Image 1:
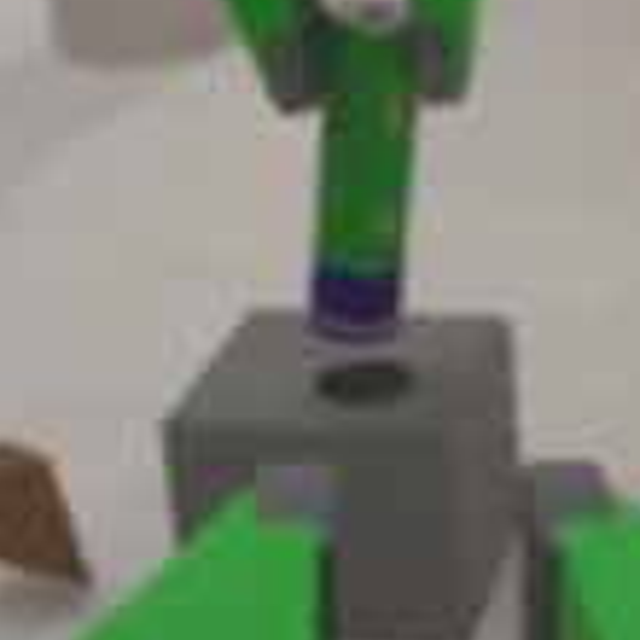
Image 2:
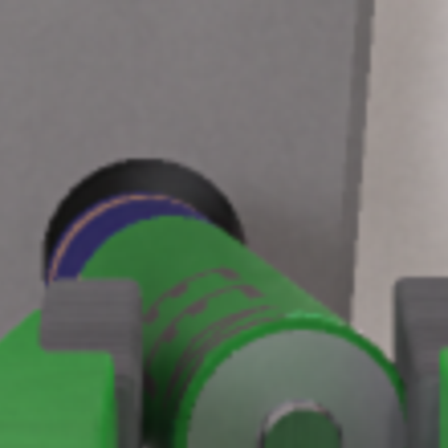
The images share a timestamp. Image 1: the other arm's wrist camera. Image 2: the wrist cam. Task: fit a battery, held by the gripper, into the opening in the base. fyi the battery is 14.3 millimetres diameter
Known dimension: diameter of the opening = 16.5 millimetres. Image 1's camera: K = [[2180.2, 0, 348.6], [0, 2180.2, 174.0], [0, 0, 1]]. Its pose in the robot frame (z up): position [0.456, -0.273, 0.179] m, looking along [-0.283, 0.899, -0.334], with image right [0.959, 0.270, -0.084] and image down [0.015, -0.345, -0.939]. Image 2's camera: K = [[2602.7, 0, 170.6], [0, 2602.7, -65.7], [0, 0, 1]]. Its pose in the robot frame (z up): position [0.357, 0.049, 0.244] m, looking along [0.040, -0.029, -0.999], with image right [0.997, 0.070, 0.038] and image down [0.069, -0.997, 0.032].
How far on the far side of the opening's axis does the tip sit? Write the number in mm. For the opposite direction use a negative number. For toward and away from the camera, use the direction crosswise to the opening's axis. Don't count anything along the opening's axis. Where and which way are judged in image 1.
0
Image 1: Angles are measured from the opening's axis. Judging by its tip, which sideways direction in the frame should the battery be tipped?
Right
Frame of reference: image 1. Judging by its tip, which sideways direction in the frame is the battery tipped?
Left
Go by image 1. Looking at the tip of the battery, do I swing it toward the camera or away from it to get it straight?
Toward
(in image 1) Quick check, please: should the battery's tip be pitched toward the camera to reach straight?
Yes
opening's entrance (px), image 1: (364, 382)
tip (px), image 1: (353, 325)
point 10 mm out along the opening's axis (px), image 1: (359, 322)
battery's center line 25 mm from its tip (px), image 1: (365, 172)
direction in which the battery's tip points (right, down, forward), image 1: [-0.07, 0.92, 0.38]
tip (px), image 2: (137, 284)
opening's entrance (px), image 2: (144, 260)
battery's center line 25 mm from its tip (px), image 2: (206, 352)
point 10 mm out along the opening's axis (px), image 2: (148, 281)
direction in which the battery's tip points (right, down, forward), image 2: [-0.19, -0.05, 0.98]
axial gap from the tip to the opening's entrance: 10 mm
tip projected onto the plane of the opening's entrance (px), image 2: (134, 264)
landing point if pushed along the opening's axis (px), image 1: (358, 382)
